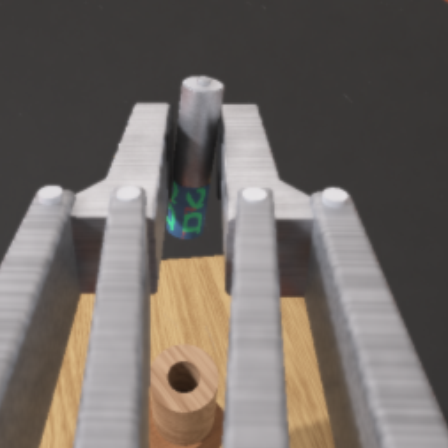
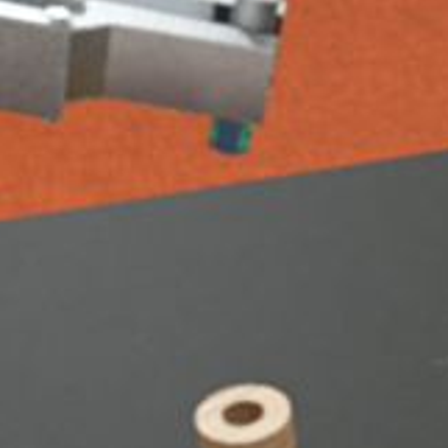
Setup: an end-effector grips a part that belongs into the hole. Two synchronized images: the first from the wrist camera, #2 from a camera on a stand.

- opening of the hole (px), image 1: (183, 376)
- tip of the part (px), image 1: (184, 229)
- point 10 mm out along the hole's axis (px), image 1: (184, 365)
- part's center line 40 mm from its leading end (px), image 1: (201, 98)
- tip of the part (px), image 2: (228, 144)
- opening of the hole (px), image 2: (242, 413)
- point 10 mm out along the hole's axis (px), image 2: (238, 384)
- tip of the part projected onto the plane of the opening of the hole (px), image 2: (264, 411)
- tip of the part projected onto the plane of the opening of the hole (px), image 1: (183, 361)

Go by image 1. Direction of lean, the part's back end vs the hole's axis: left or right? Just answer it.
right

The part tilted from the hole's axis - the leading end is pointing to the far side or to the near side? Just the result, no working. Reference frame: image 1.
near side

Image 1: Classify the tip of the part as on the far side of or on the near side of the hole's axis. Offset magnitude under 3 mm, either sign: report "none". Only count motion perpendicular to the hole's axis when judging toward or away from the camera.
far side

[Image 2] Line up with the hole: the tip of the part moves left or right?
left

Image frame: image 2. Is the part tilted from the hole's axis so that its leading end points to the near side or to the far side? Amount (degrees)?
far side, 8°
